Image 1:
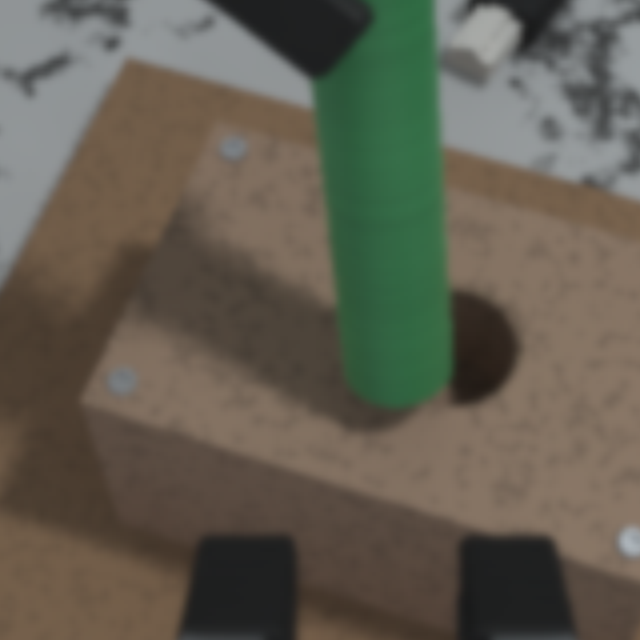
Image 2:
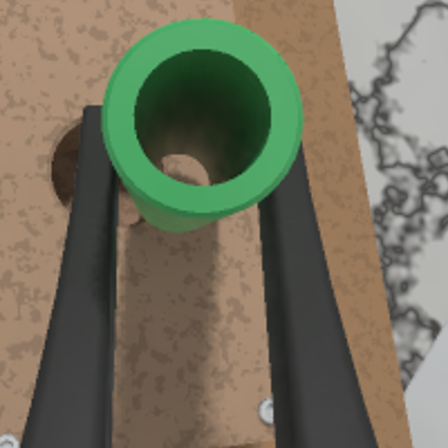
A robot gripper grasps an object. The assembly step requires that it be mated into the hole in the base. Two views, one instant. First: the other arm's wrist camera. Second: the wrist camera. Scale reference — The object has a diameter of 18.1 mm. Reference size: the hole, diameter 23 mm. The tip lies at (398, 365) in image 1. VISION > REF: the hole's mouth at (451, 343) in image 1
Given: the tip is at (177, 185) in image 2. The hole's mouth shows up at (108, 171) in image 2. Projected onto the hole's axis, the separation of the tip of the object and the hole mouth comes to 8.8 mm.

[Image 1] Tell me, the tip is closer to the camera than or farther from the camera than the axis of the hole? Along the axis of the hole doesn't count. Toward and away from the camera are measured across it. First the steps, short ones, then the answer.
Image 1: tip at (398, 365), hole at (451, 343)
Image 2: tip at (177, 185), hole at (108, 171)
Let g be the gap along the axis, d the offset away from image 1's camera, and s the offset to the right in image 1
s ≈ -8.7 mm
In image 1 it looks -4.5 mm out along the axis: 0.48 g + 0.88 d + 0.03 s = -4.5
In image 2 it looks 4.8 mm out along the axis: 0.28 g - 0.77 d + 0.58 s = 4.8
Solving: g = 8.8 mm, d = -9.6 mm
Answer: Closer
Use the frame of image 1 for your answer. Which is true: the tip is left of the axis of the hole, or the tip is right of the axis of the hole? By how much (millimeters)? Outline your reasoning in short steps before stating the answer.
Tip at (398, 365), hole at (451, 343)
Gap along the axis ≈ 8.8 mm
Pushed straight in, it lands at (397, 389)
Its miss has a component of 50.7 px left
Scale that way ≈ 5.83 px/mm
Offset = 50.7 / 5.83 = 8.7 mm
Answer: Left, 8.7 mm
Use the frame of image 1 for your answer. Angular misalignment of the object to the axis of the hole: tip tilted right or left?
Right
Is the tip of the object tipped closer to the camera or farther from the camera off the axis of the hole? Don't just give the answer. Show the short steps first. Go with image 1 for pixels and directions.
If it were straight, the object would be seen about 28° from end-on
It's seen about 42° from end-on
Its upper end leans 42 - 28 = 14° farther from the camera, so its tip points closer to the camera
Answer: Closer
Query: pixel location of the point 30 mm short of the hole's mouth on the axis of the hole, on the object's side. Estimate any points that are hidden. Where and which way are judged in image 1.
(460, 252)
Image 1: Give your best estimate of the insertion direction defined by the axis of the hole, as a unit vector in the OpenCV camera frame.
[-0.01, 0.54, 0.84]
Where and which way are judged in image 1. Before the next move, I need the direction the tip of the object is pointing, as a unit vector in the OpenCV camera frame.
[0.06, 0.73, 0.68]
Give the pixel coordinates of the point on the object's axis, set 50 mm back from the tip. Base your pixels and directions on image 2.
(184, 168)
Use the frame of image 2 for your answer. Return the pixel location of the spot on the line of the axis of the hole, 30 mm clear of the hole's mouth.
(134, 130)
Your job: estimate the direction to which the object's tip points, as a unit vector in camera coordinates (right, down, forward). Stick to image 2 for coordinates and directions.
[0.00, 0.08, 1.00]
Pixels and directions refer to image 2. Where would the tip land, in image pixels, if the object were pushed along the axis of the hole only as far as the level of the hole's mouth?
(168, 195)
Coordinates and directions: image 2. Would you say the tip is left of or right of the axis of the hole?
Right
